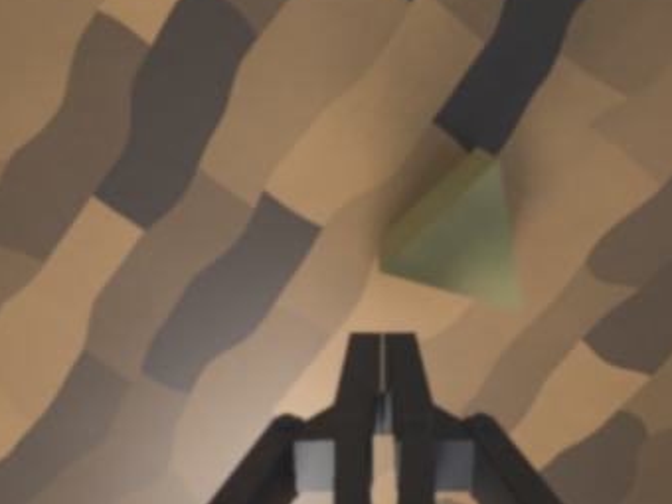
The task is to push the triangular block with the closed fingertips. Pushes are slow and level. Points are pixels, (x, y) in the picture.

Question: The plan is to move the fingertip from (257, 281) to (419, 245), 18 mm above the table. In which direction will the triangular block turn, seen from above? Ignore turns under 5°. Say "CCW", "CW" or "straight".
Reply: straight
